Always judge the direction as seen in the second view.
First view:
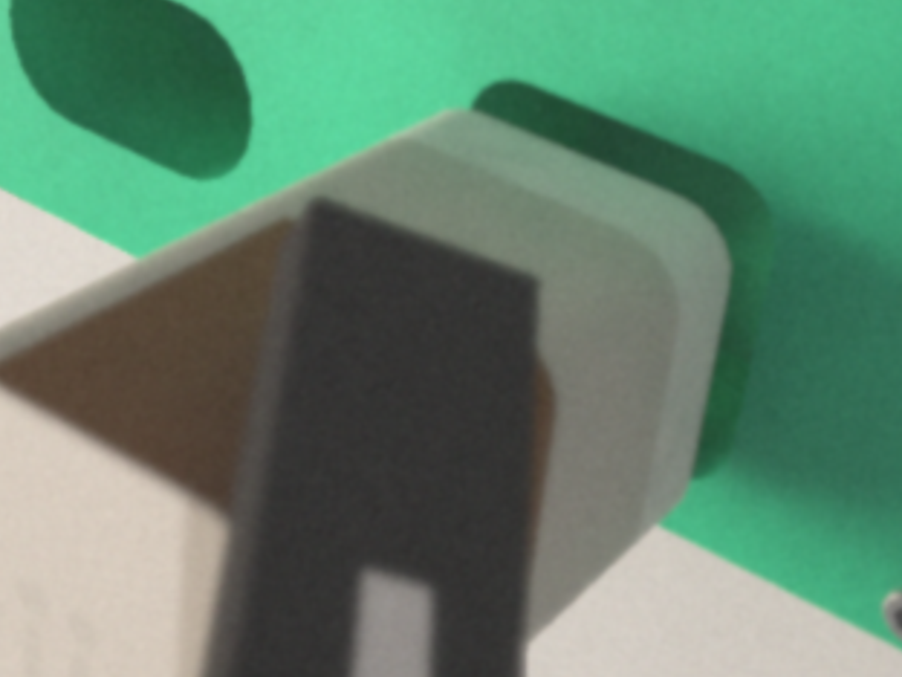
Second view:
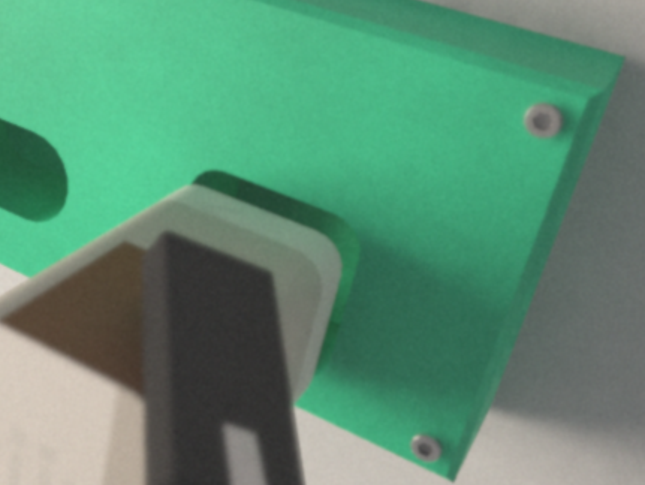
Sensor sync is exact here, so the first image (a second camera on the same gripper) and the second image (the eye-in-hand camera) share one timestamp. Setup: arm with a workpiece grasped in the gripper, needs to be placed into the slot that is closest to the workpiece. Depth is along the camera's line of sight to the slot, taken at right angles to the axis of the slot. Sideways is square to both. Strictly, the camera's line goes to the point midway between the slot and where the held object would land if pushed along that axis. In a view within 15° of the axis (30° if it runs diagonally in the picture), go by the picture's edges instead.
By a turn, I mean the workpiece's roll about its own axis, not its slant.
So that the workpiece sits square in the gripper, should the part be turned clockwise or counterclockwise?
clockwise
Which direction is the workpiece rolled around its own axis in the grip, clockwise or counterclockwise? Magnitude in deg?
counterclockwise, 25°
